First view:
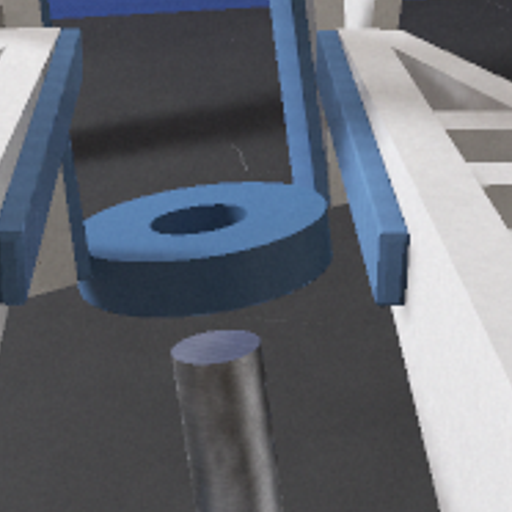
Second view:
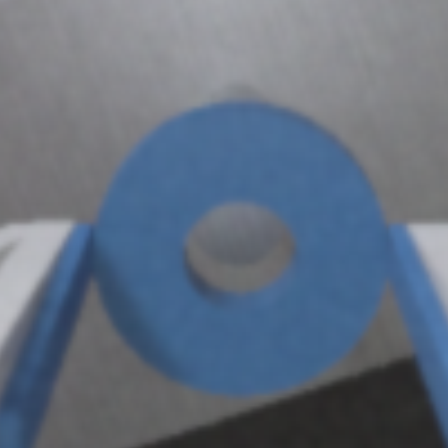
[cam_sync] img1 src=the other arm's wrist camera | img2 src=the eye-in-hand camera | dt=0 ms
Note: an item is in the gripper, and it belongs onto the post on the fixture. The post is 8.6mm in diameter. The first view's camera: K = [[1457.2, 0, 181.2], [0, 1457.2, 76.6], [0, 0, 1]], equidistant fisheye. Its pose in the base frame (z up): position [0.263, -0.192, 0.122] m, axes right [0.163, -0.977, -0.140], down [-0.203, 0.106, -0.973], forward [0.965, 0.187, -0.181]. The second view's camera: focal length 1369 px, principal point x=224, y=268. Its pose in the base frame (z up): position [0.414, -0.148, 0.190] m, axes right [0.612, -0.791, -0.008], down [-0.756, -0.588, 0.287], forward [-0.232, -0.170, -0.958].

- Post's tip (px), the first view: x=215, y=346
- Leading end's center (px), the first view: x=206, y=272
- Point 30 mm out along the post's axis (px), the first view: x=170, y=35
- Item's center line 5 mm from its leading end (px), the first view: x=198, y=221
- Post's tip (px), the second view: x=237, y=220
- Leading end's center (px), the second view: x=240, y=240
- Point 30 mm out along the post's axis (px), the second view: x=238, y=331
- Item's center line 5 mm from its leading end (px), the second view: x=240, y=257
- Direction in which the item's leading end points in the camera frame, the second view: [0.01, -0.29, 0.96]
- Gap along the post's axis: 7.4 mm
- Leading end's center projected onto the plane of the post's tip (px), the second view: x=239, y=218
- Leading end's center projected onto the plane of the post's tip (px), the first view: x=216, y=345
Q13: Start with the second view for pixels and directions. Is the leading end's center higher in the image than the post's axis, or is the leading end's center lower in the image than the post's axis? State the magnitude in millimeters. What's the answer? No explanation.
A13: Higher, 0.1 mm
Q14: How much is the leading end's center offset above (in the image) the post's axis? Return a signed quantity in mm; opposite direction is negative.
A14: 0.1
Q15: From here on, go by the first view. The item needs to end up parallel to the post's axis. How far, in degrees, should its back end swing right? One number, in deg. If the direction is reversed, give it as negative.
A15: 0.0
